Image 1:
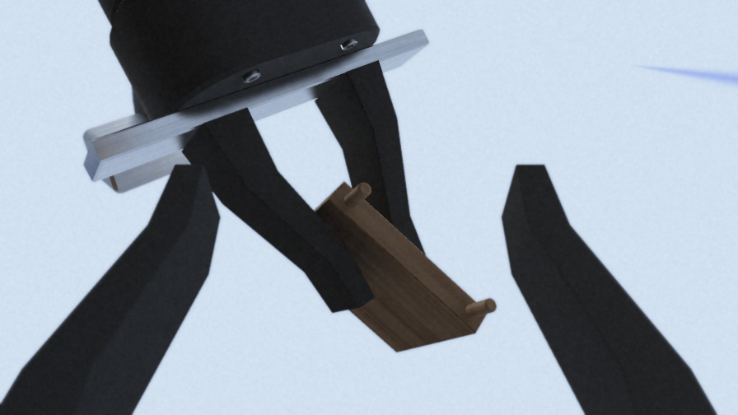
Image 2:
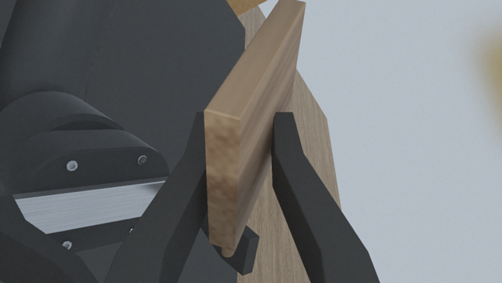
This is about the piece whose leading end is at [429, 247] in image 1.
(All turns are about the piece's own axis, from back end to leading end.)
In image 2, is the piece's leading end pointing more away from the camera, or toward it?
away

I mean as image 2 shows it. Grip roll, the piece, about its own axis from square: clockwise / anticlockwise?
clockwise
